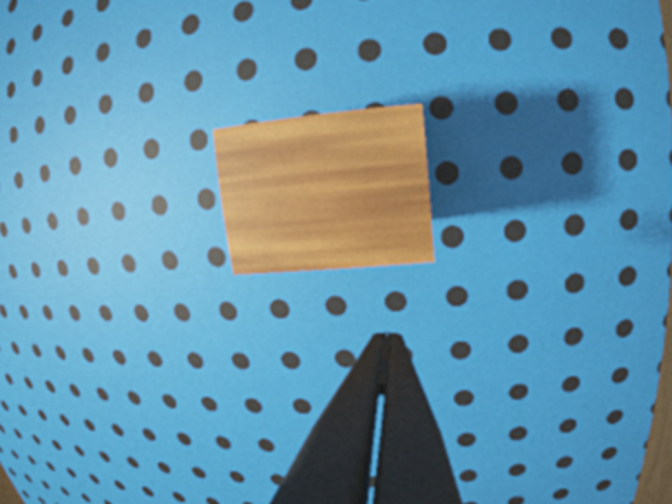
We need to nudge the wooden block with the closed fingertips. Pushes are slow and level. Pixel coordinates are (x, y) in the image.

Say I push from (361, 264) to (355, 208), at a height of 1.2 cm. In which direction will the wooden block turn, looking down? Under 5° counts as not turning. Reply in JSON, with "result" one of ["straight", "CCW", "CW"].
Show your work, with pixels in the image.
In the image, it goes mostly up.
The center of mass is at (339, 181). Projected to the push's height, it's at (349, 176).
The push's line passes through the center of mass.
Pushing up, through the center of mass, slides it with almost no turn.
Answer: {"result": "straight"}
